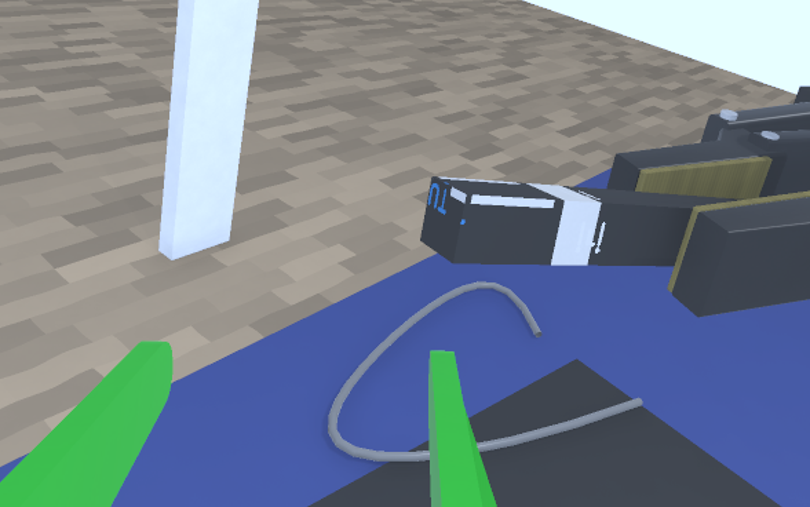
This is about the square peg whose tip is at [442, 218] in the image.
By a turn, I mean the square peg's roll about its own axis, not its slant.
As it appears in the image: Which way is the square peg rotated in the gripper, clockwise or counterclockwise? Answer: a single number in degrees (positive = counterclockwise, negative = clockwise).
12.9
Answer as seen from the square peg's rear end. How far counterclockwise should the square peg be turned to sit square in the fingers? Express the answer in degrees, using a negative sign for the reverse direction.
12.9
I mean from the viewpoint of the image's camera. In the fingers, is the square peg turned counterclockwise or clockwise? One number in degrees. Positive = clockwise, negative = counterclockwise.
-12.9
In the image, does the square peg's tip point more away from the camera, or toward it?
Toward
